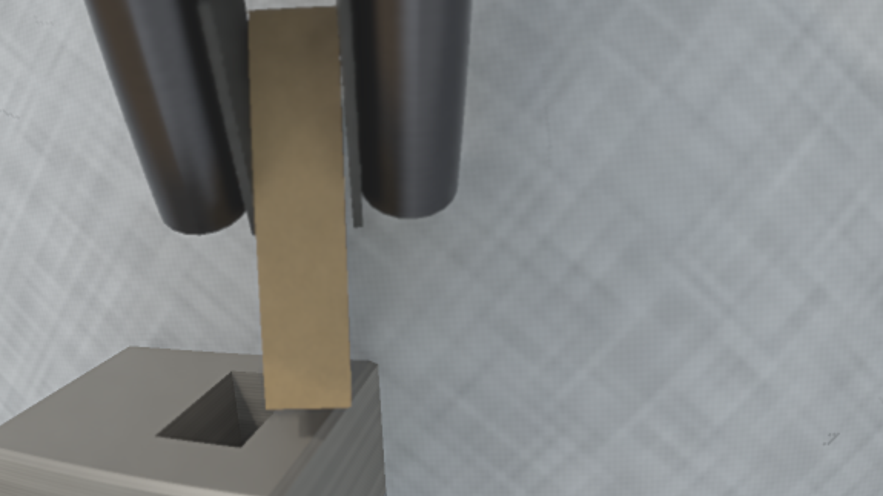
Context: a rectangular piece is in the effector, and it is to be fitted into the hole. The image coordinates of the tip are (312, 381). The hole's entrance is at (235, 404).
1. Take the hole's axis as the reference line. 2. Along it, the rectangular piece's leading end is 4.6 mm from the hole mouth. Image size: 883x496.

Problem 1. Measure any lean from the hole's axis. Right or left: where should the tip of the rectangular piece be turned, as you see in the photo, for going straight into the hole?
right

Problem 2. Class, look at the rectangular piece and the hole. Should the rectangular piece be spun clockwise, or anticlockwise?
clockwise

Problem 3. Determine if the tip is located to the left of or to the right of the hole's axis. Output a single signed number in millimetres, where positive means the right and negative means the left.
+11.0

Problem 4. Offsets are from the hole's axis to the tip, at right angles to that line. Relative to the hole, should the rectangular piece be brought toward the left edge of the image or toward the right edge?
It should be brought toward the left edge.

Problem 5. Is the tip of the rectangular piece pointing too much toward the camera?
Yes

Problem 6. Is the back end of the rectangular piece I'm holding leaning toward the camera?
No.

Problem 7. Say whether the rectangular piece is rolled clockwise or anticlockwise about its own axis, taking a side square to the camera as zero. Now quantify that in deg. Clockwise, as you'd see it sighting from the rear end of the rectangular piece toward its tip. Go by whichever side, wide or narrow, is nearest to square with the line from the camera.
4° clockwise

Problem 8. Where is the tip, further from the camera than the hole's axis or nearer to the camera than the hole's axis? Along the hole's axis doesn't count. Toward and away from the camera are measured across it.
nearer

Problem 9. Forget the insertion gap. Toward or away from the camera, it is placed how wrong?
Too much toward the camera

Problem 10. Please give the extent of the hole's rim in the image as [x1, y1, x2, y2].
[154, 370, 307, 448]

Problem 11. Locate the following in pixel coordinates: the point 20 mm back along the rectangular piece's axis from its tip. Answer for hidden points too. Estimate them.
(306, 232)

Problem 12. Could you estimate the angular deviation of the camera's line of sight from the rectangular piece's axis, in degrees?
72

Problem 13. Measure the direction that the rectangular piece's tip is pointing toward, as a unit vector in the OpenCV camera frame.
[0.03, 0.99, 0.14]

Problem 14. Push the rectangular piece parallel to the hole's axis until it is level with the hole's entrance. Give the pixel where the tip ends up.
(315, 412)
